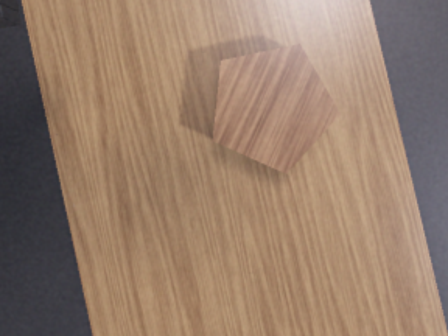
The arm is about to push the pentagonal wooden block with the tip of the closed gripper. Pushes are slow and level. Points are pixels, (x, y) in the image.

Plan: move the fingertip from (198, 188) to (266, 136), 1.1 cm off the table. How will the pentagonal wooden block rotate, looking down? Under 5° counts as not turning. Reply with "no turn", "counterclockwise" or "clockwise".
counterclockwise
